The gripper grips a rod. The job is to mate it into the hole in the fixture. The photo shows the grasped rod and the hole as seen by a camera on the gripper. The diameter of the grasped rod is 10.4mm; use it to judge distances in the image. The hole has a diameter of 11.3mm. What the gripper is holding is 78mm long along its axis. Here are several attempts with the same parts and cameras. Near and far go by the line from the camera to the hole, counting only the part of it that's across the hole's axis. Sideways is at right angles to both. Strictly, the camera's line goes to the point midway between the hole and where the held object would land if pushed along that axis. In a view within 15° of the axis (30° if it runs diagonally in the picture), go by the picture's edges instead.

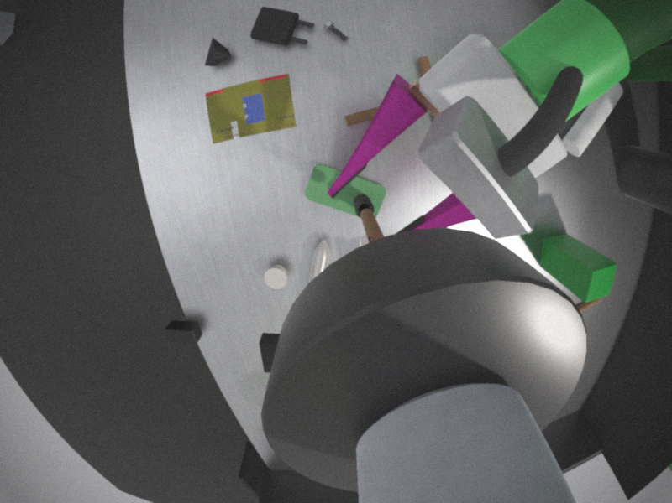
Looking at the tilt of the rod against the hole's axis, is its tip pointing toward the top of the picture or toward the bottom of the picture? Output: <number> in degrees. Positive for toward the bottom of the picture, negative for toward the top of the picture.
0
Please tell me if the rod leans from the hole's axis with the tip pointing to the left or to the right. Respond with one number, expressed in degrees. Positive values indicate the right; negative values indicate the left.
0
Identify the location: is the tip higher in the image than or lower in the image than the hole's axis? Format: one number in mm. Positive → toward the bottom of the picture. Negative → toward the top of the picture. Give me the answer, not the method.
0.0
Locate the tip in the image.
(366, 214)

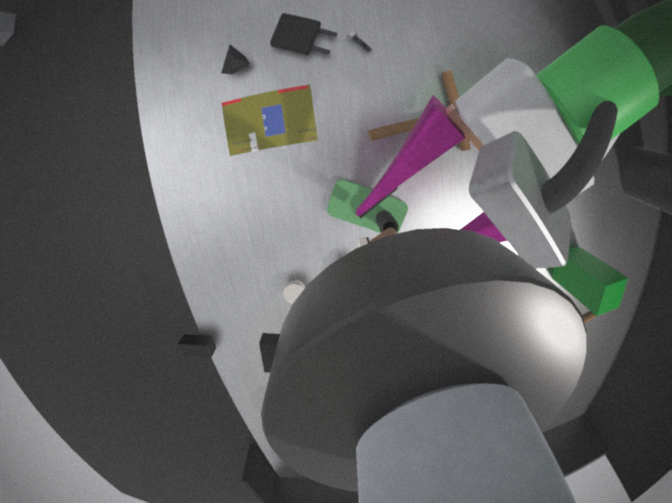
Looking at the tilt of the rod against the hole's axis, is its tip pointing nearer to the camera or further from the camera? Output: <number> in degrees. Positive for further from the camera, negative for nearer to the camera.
19
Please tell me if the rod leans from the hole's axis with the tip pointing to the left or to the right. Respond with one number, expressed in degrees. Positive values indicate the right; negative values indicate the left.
7
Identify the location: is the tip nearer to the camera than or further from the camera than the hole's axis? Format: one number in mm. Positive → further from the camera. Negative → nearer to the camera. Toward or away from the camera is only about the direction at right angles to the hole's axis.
0.7
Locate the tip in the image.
(390, 233)
